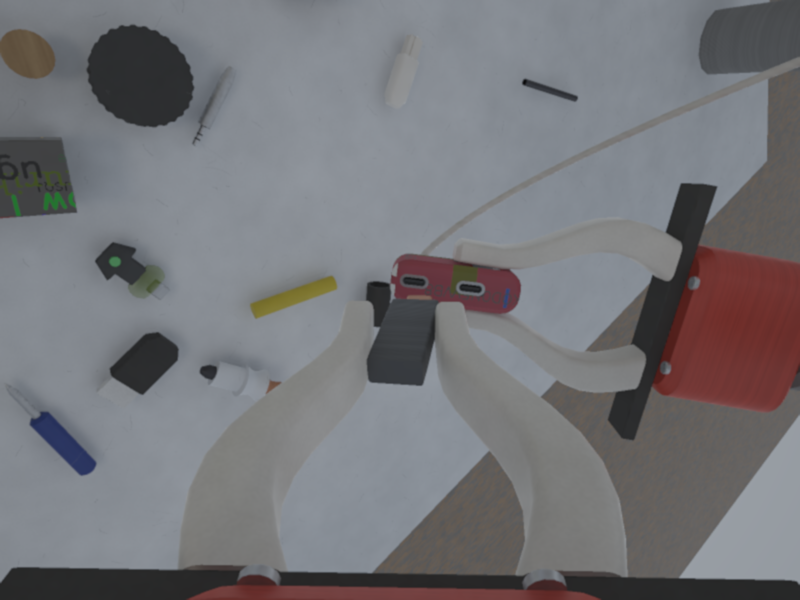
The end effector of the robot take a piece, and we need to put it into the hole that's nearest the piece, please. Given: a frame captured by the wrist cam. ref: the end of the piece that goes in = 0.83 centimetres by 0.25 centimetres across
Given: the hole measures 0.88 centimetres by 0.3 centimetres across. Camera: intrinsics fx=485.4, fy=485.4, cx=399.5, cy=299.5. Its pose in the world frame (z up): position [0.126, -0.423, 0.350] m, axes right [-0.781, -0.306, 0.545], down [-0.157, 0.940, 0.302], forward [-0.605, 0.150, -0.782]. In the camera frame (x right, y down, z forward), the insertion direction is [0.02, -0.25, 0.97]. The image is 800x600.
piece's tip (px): x=419, y=298
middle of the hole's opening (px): x=414, y=281
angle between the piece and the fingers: 10.7 deg
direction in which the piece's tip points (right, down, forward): [0.19, -0.47, 0.86]

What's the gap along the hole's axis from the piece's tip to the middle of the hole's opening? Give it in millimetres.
Unclear from nearly end-on: about 11 to 30 mm. A look from the side would help.
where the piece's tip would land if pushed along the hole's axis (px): x=418, y=280
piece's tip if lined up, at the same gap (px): x=414, y=300
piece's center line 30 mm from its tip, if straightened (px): x=421, y=327

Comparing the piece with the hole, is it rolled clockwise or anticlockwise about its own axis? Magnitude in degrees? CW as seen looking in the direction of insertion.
anticlockwise, 9.7 deg

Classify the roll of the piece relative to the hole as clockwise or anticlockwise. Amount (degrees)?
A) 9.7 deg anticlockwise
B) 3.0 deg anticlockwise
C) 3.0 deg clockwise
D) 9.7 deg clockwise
A

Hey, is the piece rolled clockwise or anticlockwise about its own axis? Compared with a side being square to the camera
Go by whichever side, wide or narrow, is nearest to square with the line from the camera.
anticlockwise

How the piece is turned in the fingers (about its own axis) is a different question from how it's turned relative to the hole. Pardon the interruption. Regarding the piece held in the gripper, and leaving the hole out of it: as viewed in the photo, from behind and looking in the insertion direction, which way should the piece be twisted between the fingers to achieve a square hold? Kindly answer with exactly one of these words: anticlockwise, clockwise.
clockwise

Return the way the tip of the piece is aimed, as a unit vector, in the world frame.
[-0.60, -0.38, -0.71]

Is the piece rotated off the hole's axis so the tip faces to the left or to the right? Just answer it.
right

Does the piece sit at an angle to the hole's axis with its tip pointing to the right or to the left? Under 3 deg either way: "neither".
right

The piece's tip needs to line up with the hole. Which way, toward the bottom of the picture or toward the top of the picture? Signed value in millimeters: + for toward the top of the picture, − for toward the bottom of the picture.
-0.5

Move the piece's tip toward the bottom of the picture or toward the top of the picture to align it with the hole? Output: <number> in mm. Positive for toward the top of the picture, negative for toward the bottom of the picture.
-0.5

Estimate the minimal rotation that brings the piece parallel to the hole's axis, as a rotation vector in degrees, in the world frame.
[14, -5, -9]

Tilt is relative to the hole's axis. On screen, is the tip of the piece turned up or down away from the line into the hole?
up

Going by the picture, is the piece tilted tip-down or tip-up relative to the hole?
tip-up

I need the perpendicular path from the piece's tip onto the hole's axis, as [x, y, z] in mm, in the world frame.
[1.1, 0.9, -0.8]
